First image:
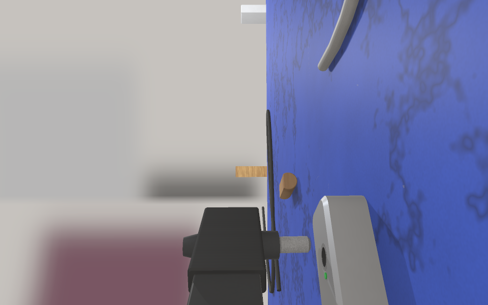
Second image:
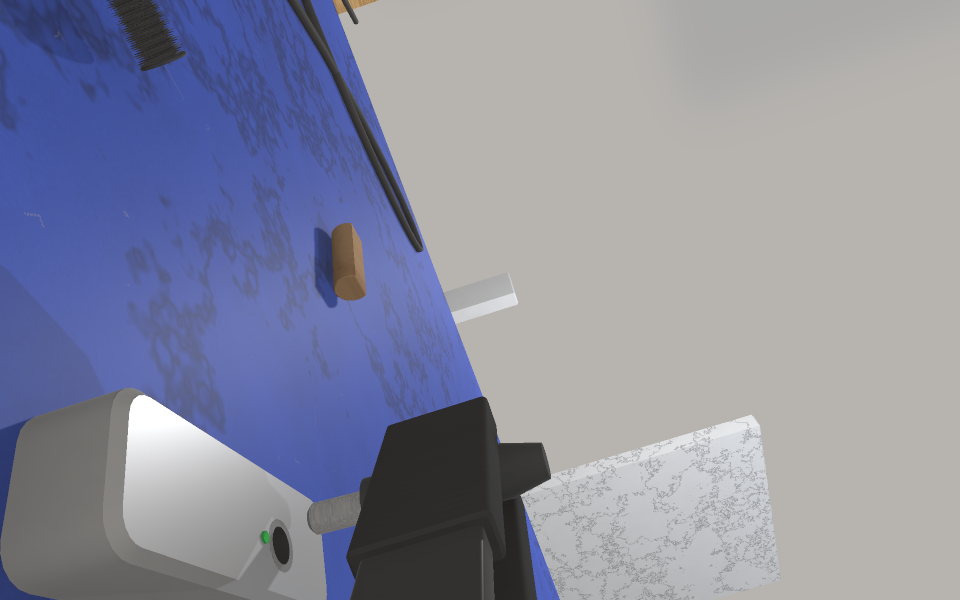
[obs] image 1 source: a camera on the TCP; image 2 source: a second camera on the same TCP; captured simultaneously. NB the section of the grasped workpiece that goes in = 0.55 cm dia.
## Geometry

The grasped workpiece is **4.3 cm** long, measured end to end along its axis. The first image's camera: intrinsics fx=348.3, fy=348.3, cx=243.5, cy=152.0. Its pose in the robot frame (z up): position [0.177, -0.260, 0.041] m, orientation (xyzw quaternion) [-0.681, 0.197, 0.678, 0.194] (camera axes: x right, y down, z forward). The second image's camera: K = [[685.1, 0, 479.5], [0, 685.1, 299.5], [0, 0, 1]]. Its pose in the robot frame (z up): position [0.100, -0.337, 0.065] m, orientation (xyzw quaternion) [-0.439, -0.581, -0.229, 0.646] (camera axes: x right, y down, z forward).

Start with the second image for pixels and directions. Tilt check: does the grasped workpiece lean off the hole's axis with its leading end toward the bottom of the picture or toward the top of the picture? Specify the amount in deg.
Up, 2.4°
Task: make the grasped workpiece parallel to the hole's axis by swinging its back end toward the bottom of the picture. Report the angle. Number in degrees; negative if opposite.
-2.4
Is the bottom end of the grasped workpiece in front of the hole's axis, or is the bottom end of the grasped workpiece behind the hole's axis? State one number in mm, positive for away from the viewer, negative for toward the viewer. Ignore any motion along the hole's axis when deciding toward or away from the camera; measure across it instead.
6.9
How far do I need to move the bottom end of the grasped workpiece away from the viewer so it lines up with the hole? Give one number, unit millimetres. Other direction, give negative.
-6.9
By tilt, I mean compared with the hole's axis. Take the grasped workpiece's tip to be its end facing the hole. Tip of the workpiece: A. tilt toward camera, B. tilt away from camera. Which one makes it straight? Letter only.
A
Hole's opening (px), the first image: [323, 256]
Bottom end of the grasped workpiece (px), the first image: [309, 244]
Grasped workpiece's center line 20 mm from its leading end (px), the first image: [251, 245]
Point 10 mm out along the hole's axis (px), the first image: [293, 257]
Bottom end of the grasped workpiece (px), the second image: [311, 519]
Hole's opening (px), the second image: [281, 545]
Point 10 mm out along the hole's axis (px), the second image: [337, 528]
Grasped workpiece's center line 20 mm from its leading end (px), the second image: [418, 492]
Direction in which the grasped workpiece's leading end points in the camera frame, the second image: [-0.95, 0.27, 0.12]
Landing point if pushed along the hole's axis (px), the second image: [294, 525]
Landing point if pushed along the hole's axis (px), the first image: [319, 244]
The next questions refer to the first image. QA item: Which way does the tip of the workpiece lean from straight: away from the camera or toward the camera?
The tip leans 3.6° away from the camera.
